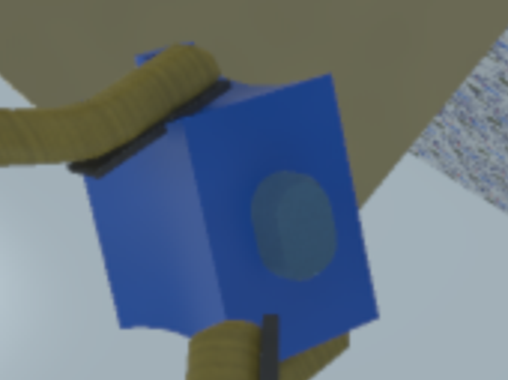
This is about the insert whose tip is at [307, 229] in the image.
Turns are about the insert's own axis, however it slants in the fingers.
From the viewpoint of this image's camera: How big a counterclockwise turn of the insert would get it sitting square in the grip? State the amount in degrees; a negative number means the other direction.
16
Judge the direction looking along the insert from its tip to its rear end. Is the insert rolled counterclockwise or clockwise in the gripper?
Clockwise
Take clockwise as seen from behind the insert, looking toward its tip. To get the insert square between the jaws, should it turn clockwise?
Yes
